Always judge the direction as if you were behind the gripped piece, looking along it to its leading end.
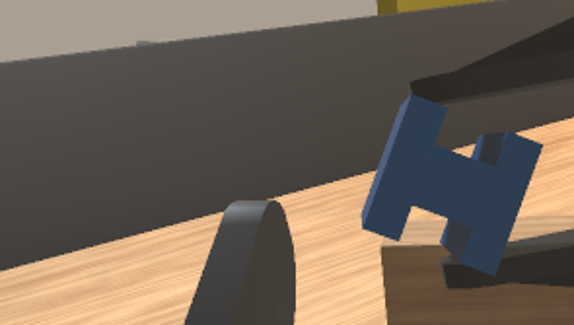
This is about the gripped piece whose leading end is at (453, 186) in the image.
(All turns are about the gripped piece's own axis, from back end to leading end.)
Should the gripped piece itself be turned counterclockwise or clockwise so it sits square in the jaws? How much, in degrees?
clockwise, 30°
